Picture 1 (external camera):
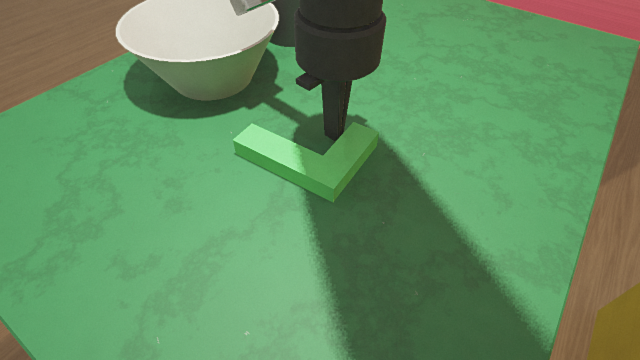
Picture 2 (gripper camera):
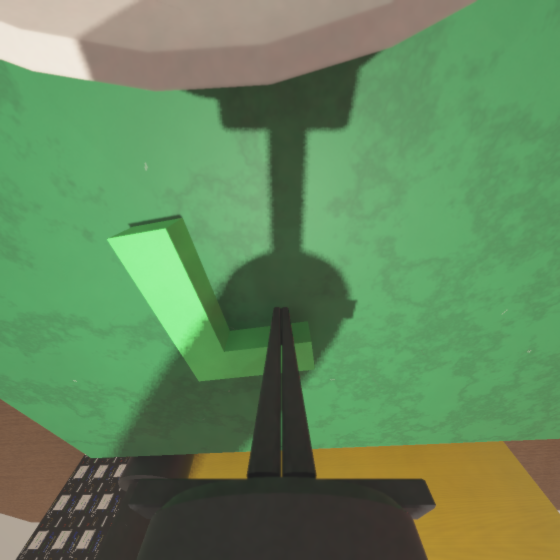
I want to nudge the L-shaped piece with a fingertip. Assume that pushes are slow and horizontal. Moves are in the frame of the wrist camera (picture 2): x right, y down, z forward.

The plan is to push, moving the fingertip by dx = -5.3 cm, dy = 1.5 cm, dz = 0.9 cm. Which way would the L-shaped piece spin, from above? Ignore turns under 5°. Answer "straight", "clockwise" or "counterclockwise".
clockwise
